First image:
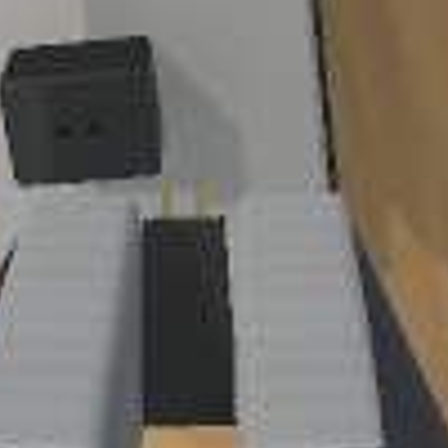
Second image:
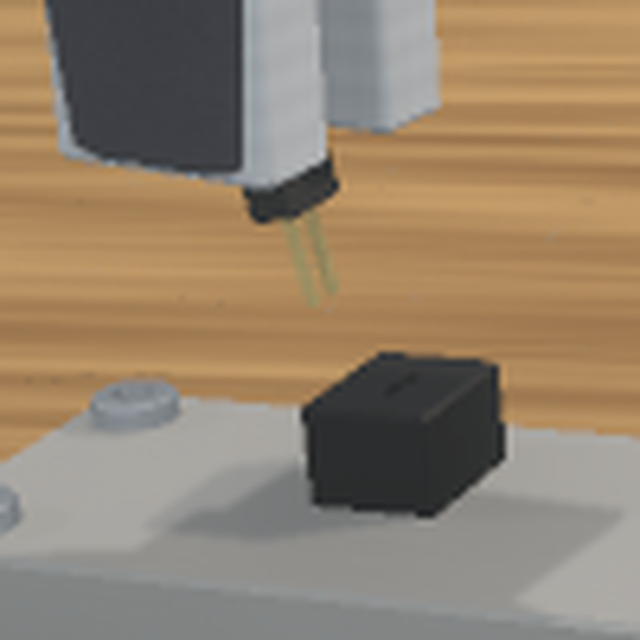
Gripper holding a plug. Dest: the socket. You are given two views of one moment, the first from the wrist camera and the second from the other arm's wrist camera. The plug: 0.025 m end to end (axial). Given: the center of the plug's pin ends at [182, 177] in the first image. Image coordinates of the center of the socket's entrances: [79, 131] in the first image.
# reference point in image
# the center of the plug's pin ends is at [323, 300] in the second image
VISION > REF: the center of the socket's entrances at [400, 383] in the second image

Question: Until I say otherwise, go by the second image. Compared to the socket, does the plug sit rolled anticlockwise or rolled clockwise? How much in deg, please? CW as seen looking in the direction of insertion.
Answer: Can't tell exactly from this view: probably between 28 degrees clockwise and 1 degree anticlockwise. I'd look again from closer, or from another side.

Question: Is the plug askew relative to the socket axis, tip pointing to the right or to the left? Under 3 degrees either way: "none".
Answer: Right

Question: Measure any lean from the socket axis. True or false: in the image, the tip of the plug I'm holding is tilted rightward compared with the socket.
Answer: True

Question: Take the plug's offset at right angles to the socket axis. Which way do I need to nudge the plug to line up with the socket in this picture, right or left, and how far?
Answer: Right, 4.8 mm

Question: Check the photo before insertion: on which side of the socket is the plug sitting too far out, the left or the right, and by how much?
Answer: The left, 4.8 mm

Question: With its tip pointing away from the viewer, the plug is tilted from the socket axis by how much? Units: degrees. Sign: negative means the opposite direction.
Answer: -4

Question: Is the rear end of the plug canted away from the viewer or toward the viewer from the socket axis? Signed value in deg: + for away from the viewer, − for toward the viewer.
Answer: 4

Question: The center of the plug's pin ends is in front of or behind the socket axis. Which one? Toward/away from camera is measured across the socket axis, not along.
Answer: In front

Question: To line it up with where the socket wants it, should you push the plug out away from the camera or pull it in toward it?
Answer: Push out
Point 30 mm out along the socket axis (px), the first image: [36, 330]
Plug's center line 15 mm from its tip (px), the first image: [186, 308]
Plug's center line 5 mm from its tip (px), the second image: [304, 233]
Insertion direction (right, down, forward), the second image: [0.04, 0.92, 0.39]
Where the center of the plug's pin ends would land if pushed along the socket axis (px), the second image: [337, 424]
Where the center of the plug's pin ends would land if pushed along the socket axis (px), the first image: [184, 125]
